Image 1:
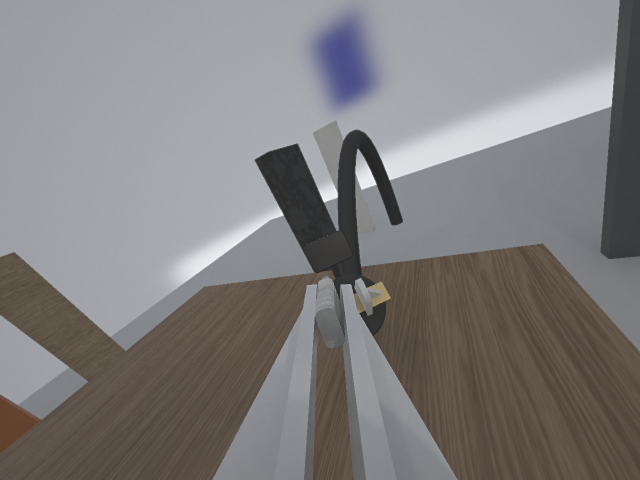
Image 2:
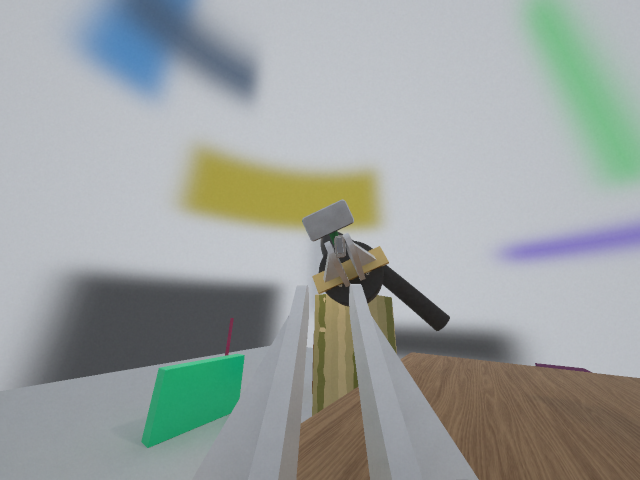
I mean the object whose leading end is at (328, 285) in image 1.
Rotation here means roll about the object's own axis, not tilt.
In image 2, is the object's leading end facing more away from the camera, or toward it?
Toward
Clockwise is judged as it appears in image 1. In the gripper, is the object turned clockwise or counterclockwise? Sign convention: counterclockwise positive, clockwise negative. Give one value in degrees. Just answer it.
19
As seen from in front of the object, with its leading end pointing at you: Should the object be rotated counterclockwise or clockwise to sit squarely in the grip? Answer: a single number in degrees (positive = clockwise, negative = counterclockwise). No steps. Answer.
-19
